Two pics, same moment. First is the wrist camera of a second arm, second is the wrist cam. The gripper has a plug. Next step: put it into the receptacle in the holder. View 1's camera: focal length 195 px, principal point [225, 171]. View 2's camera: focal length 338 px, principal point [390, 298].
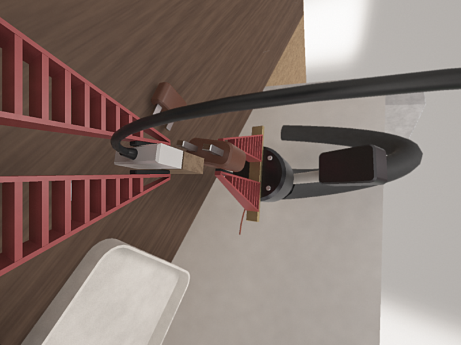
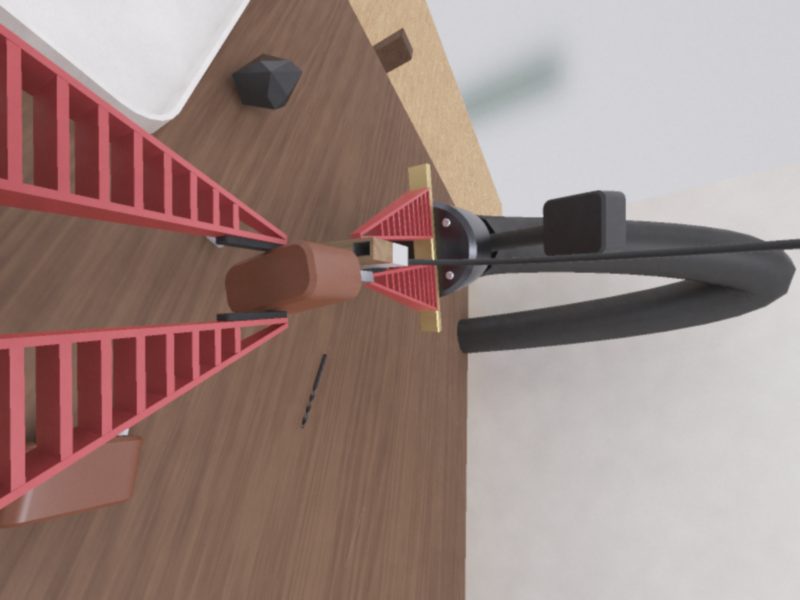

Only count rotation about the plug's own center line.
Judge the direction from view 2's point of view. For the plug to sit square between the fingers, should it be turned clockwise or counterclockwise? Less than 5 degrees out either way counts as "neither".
clockwise

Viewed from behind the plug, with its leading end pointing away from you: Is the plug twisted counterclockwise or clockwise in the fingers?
counterclockwise
